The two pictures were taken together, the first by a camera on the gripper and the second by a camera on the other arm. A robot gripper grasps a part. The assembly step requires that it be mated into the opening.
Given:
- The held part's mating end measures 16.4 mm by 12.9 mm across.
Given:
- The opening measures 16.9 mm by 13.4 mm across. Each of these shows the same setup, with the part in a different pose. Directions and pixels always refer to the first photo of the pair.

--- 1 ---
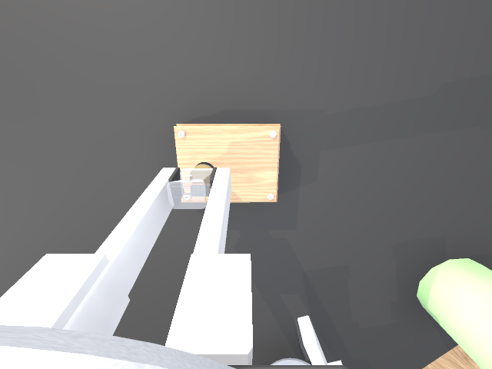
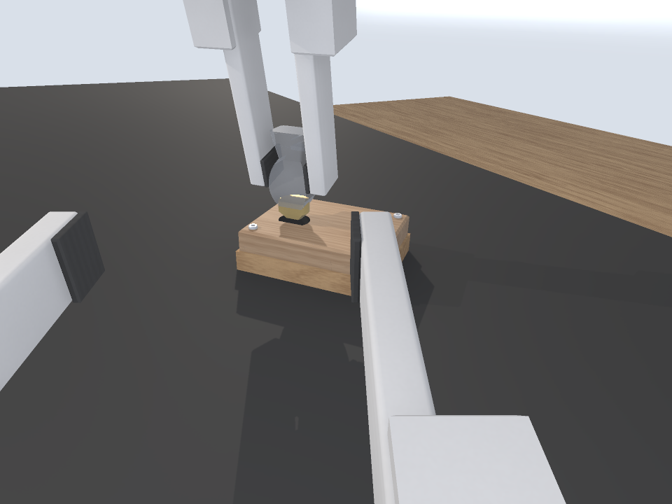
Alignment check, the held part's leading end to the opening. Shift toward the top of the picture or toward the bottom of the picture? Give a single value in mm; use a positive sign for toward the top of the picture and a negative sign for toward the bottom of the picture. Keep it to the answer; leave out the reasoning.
0

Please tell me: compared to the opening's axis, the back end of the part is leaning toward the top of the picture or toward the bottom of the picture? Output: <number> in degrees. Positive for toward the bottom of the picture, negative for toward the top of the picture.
0

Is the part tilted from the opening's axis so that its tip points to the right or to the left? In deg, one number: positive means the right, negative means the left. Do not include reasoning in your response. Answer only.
0

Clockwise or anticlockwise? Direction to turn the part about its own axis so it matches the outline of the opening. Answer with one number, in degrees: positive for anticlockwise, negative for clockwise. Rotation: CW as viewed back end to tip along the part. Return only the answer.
0

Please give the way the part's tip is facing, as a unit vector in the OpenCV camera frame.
[0.00, -0.29, 0.96]

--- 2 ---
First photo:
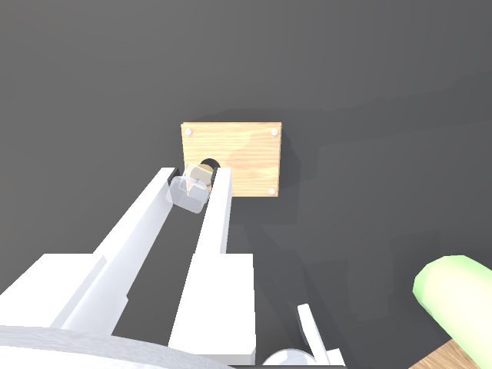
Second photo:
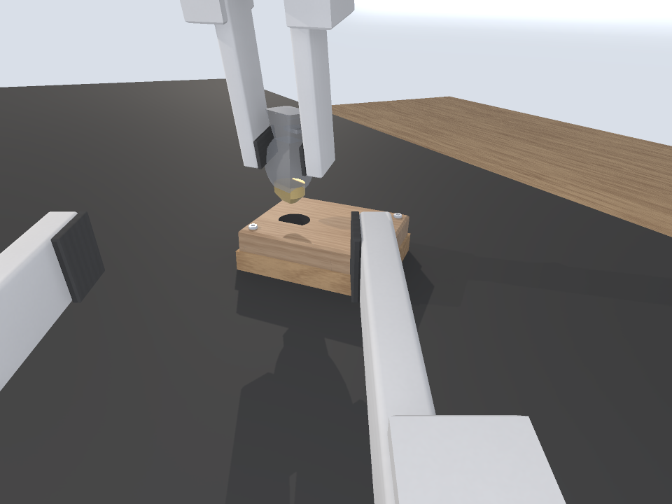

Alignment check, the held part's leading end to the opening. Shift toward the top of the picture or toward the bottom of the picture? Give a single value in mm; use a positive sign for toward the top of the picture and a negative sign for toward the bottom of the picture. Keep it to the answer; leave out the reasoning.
1

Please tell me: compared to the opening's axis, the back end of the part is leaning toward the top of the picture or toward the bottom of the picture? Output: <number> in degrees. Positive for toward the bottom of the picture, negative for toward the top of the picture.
0

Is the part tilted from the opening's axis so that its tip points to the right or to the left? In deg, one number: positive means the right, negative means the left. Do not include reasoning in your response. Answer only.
0

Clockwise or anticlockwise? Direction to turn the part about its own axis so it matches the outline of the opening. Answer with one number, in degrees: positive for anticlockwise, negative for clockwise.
26

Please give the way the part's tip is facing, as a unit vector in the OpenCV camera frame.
[0.00, -0.29, 0.96]

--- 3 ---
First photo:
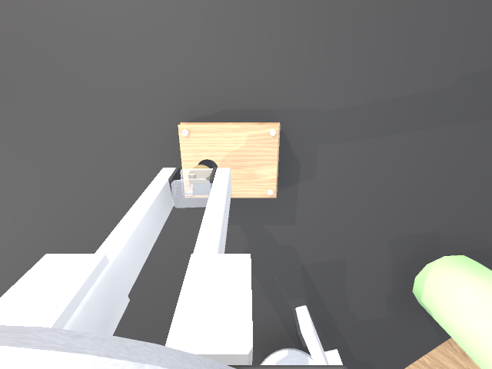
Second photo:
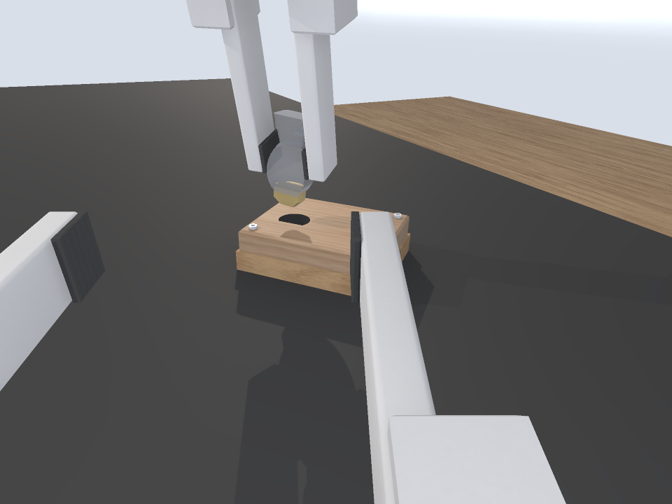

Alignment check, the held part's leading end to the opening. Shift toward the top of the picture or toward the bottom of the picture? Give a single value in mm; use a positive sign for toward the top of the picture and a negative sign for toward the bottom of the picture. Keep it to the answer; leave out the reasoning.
1

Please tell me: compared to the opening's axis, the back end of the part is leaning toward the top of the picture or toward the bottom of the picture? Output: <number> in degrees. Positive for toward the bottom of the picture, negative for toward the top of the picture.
-3

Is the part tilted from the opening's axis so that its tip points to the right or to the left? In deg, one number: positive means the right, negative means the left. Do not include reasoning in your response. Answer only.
-5

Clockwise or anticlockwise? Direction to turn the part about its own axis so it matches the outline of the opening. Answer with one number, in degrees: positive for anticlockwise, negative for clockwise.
0

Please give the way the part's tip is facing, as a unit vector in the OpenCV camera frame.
[-0.09, -0.26, 0.96]

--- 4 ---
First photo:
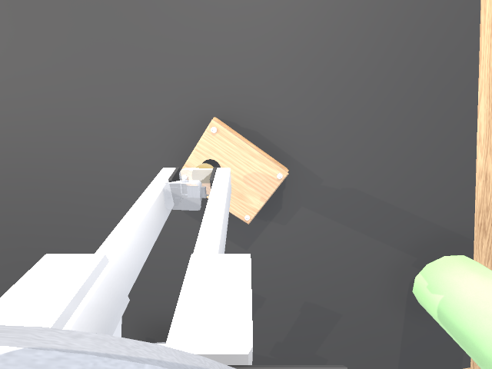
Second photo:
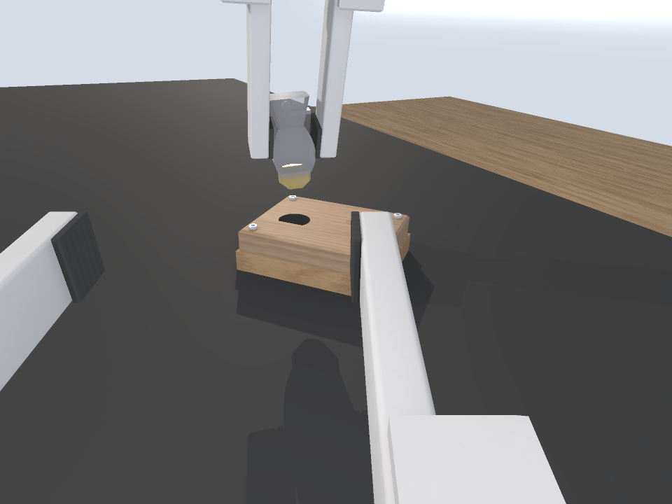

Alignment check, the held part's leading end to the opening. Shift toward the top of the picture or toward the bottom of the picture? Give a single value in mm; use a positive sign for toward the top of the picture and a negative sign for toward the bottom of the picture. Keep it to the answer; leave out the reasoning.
-1

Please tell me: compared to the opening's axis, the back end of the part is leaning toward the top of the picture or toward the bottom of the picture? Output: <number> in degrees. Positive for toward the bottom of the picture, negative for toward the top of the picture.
2

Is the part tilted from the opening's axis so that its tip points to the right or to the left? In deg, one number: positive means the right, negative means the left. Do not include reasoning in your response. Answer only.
5

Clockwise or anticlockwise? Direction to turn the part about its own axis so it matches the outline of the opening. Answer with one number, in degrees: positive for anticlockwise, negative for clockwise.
-35

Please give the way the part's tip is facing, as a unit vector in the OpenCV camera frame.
[0.11, -0.32, 0.94]

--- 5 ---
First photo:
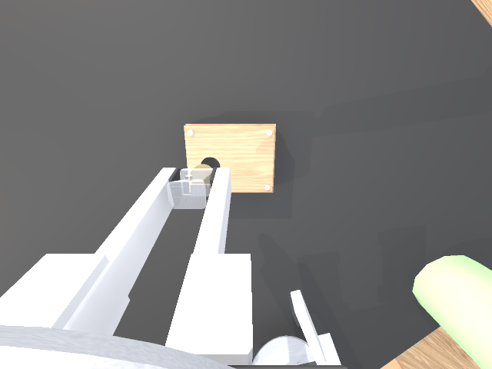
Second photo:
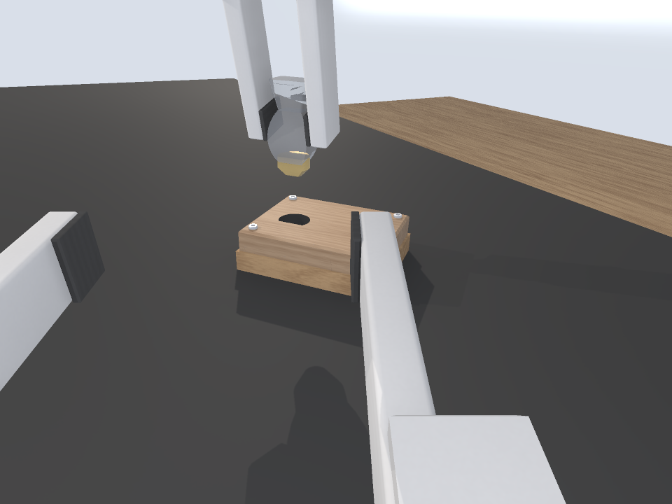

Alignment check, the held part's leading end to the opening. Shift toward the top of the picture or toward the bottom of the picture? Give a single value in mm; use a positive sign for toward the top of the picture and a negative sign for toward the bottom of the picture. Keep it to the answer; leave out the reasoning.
0

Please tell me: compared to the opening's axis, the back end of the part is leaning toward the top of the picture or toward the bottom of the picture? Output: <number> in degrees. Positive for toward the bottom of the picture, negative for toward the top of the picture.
0

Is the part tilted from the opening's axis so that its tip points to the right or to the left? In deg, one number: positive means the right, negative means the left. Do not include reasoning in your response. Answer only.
0

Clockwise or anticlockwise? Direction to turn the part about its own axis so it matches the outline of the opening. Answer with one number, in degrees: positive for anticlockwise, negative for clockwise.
0

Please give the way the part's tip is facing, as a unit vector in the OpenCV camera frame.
[0.00, -0.29, 0.96]

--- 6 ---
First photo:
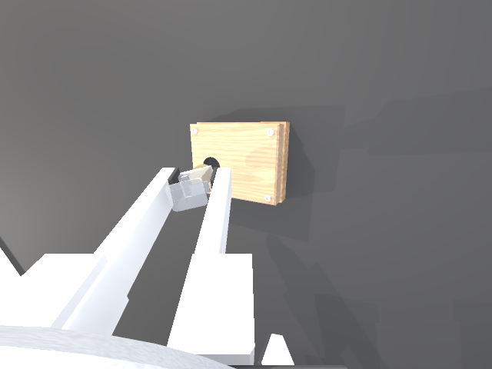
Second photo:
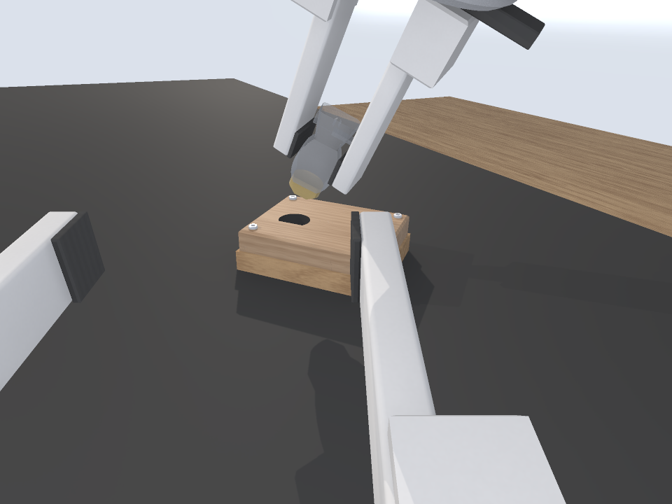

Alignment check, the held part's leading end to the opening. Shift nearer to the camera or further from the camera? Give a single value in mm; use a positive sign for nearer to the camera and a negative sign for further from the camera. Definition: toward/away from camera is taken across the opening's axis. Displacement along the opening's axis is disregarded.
-4

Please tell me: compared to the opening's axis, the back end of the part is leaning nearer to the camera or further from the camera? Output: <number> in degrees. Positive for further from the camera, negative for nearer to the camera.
-24

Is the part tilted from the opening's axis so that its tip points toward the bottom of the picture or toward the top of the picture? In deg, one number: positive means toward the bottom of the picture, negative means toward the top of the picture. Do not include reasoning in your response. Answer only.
-9

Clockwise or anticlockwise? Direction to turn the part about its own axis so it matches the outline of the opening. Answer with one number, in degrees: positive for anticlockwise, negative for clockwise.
-14

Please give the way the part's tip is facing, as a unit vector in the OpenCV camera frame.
[0.00, -0.29, 0.96]
